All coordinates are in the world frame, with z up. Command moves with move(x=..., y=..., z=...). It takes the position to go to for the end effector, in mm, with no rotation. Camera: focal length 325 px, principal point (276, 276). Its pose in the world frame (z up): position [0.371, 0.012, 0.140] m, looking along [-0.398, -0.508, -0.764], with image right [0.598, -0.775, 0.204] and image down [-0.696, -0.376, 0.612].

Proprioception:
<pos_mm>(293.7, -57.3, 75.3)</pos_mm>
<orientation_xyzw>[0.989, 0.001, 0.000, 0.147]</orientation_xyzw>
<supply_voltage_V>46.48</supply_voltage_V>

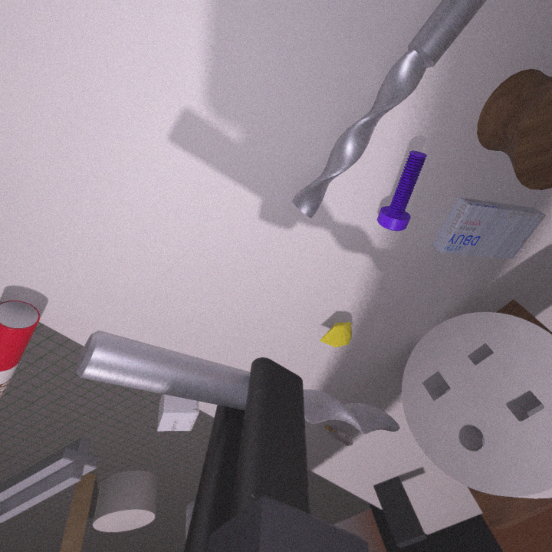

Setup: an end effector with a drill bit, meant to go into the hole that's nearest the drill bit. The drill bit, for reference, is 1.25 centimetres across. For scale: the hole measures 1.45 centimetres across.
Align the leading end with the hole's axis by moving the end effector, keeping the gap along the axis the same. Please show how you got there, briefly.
Now at (293.7, -57.3, 75.3)
Move by (-0.1, 0.0, -4.6)
x: 293.7 - 0.1 = 293.6
y: -57.3 + 0.0 = -57.3
z: 75.3 - 4.6 = 70.7
Answer: move(x=293.6, y=-57.3, z=70.7)
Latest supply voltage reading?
46.48 V
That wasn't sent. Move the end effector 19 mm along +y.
move(x=293.7, y=-38.3, z=75.3)
